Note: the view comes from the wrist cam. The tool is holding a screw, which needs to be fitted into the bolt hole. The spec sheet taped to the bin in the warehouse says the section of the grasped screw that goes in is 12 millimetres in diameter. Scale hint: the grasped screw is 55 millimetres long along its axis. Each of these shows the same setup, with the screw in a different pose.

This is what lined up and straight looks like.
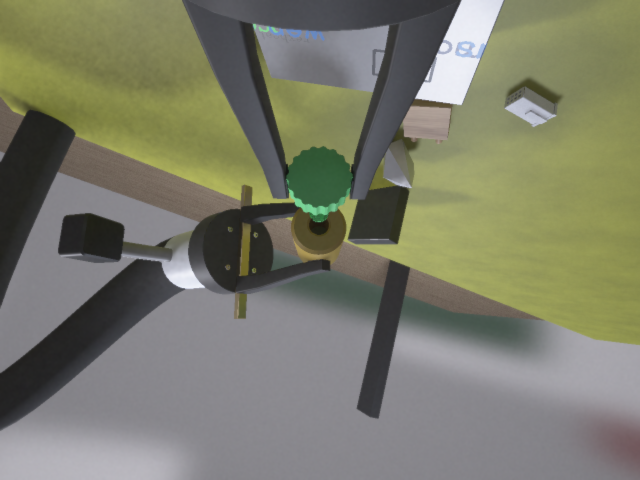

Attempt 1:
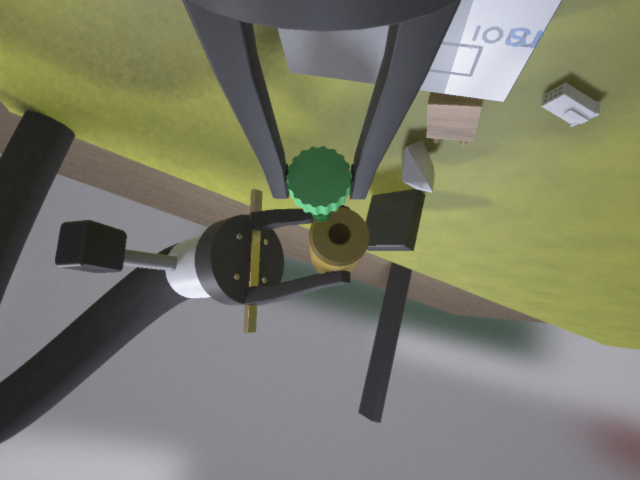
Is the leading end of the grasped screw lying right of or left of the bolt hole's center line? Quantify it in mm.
left, 12.2 mm
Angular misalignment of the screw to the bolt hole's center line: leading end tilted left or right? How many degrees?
right, 1.8°
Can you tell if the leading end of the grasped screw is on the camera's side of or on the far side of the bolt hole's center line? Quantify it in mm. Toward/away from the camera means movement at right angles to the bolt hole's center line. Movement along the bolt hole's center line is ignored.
far side, 8.3 mm

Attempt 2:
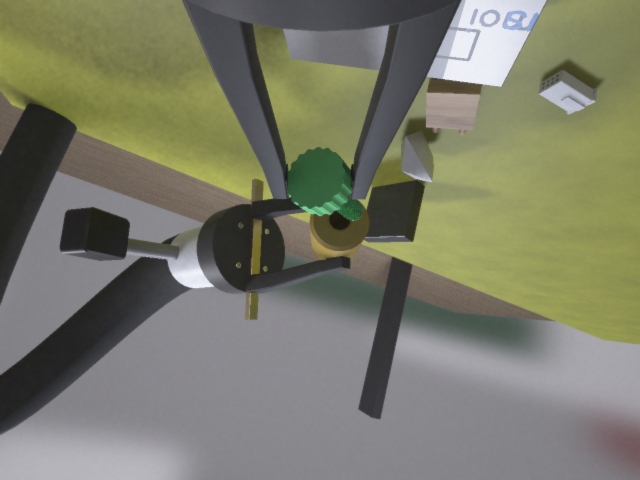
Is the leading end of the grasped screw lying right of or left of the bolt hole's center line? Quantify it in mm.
right, 6.8 mm
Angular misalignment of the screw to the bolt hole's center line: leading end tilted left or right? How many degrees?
right, 23.3°
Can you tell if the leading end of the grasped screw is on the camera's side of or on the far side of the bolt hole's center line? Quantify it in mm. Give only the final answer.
far side, 2.4 mm

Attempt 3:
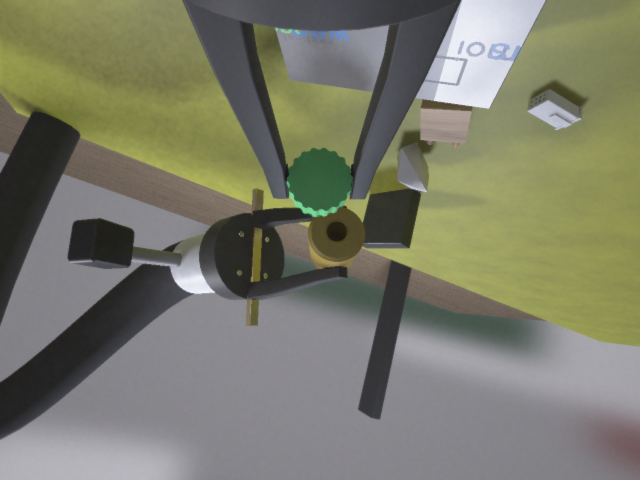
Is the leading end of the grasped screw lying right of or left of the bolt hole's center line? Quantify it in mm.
left, 13.6 mm
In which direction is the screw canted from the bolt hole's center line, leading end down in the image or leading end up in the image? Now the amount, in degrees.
up, 4.6°
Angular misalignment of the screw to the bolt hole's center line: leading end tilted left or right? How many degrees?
left, 2.3°
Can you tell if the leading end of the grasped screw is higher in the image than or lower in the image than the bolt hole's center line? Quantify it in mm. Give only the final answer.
higher, 8.7 mm

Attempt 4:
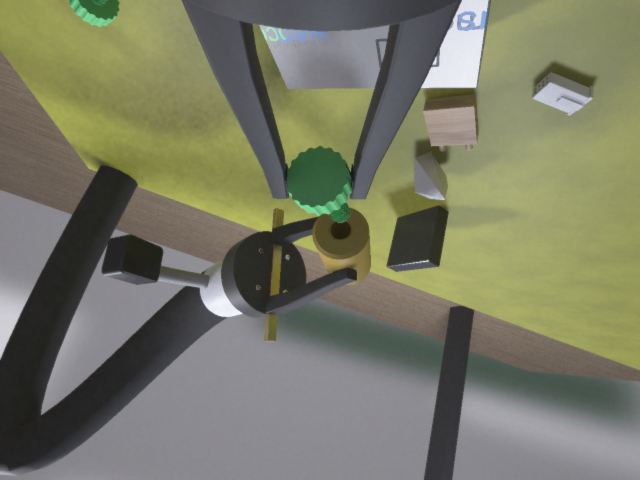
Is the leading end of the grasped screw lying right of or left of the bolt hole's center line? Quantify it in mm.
right, 2.4 mm
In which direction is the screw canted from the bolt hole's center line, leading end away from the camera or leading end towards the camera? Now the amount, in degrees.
away, 6.4°
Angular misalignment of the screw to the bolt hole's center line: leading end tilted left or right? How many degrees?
right, 7.4°

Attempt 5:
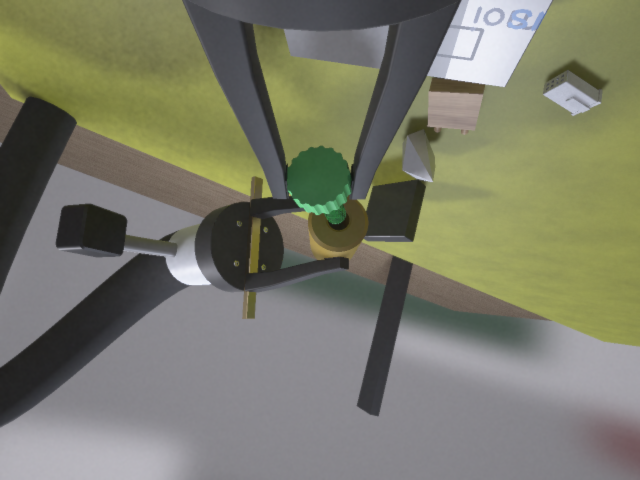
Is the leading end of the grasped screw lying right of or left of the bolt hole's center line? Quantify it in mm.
left, 1.9 mm
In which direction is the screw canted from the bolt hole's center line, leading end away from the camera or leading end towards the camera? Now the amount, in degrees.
towards, 0.2°
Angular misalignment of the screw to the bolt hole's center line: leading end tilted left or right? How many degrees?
right, 12.1°
